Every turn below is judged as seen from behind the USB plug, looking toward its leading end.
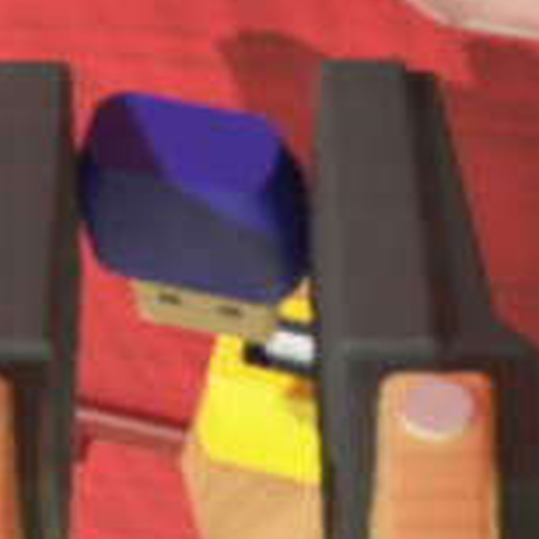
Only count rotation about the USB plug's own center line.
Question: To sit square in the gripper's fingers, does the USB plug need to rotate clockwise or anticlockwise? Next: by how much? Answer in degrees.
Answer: 15 deg anticlockwise
